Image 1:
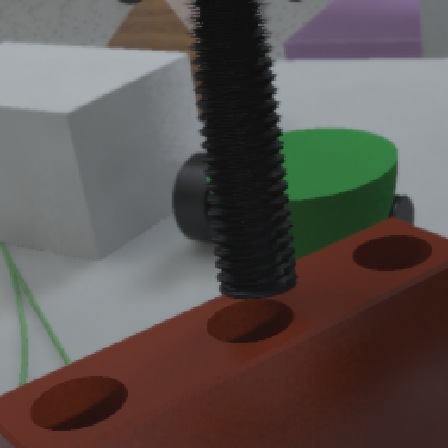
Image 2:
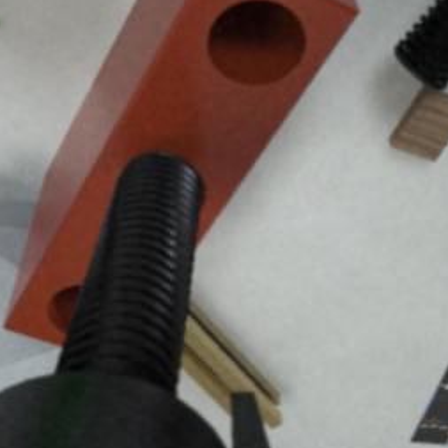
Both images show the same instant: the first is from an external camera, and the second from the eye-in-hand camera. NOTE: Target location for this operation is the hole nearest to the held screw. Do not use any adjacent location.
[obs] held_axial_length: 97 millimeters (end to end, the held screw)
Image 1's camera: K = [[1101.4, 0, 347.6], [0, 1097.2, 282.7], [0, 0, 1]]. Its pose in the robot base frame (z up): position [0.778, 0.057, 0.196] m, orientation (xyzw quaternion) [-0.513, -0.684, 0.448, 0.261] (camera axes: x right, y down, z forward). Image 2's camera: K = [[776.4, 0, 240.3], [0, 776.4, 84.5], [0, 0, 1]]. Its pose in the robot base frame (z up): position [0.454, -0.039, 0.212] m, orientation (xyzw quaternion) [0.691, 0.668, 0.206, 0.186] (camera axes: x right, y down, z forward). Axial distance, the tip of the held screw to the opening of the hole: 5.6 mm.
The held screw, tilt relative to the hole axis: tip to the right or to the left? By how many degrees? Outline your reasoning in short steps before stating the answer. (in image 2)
Tip at [159, 187]
50 mm back along its center line: [127, 333]
If it were straight, that would be at [145, 371]
The difference has a component of 20.5 px to the left
At about 5.86 px/mm, that's 20.5 / 5.86 = 3.5 mm
Its back end leans asin(3.5 / 50) = 4° that way, so its tip points to the right
Answer: 4 deg right

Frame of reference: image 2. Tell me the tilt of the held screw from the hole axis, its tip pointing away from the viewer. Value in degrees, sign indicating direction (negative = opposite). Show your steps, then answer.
If it were straight, the held screw would be seen about 40° from end-on
It's seen about 30° from end-on
Its back end leans 40 - 30 = 10° toward the viewer, so its tip points away from the viewer
Answer: 10

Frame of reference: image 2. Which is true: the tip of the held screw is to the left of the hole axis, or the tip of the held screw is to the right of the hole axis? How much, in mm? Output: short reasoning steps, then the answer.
Tip at [159, 187], hole at [162, 193]
Gap along the axis ≈ 5.6 mm
Pushed straight in, it lands at [161, 172]
Its miss has a component of 3.0 px to the left
Scale that way ≈ 4.23 px/mm
Offset = 3.0 / 4.23 = 0.7 mm
Answer: 0.7 mm left

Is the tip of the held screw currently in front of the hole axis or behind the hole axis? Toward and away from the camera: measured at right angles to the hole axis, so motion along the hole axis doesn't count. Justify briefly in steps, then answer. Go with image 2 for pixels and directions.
Image 2: tip at [159, 187], hole at [162, 193]
Image 1: tip at [258, 287], hole at [250, 320]
Let g be the gap along the axis, d the offset away from image 2's camera, and s the offset to the right in image 2
s ≈ -0.7 mm
In image 2 it looks -1.3 mm out along the axis: 0.64 g + 0.76 d = -1.3
In image 1 it looks 7.6 mm out along the axis: 0.88 g - 0.39 d - 0.29 s = 7.6
Solving: g = 5.6 mm, d = -6.4 mm
Answer: In front
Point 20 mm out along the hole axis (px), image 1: [237, 246]
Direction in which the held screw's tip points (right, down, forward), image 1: [0.08, 0.95, 0.29]
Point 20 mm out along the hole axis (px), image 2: [158, 253]
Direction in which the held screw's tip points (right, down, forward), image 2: [0.01, -0.37, 0.93]
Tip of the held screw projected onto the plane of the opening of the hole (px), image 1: [261, 307]
